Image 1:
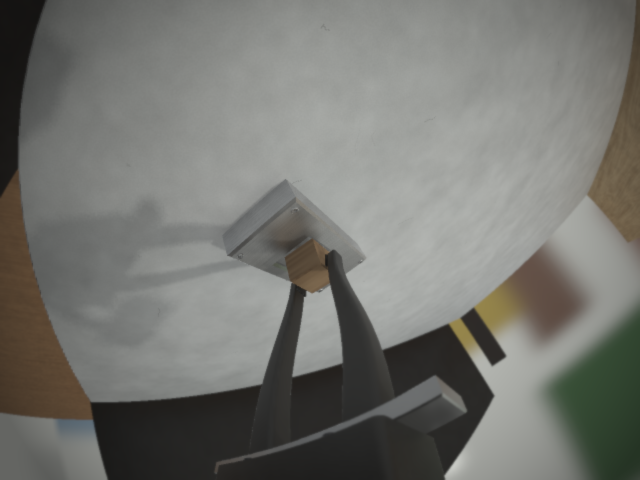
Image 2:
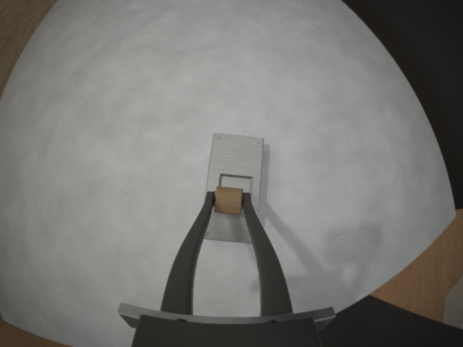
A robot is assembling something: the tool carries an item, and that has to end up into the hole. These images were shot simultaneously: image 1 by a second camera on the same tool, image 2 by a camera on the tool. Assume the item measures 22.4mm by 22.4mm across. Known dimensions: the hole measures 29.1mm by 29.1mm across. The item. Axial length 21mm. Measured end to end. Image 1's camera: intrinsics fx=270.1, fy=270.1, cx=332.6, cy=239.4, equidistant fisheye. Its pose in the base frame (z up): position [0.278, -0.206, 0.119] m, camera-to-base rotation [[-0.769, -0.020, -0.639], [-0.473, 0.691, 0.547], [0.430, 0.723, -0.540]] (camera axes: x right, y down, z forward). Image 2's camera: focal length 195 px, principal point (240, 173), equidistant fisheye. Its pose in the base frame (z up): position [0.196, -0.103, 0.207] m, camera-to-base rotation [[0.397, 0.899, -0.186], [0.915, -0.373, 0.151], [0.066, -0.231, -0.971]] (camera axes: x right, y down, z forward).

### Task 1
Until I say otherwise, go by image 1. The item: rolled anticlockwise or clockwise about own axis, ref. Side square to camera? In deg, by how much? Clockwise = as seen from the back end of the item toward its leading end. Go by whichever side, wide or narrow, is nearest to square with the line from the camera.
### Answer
anticlockwise, 26°

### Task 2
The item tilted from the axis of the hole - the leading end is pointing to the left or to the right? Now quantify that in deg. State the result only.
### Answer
right, 8°

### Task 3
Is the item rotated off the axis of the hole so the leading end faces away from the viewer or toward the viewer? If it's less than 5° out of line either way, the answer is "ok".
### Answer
away

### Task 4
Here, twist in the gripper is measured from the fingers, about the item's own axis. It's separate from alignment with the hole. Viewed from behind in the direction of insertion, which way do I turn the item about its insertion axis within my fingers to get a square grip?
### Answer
Anticlockwise

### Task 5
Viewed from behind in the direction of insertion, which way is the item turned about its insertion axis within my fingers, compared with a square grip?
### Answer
Clockwise

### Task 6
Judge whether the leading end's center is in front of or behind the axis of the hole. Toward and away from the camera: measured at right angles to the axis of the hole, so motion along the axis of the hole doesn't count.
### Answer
in front

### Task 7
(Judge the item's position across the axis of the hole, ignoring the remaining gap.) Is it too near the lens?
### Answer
Yes
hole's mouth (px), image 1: (304, 258)
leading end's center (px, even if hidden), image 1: (308, 254)
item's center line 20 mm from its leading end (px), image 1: (315, 278)
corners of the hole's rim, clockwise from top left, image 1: (276, 264), (309, 238), (330, 252), (299, 275)
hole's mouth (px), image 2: (235, 191)
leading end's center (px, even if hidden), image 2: (227, 199)
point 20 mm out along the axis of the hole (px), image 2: (235, 188)
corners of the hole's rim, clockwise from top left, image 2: (221, 175), (251, 178), (248, 207), (218, 204)
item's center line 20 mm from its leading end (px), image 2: (228, 200)
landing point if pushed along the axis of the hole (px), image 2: (227, 199)
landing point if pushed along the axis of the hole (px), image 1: (305, 248)

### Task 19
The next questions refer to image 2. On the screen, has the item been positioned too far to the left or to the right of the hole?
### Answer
It has been positioned too far to the left.

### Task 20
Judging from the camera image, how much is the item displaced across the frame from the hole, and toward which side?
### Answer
7.6 mm toward the left
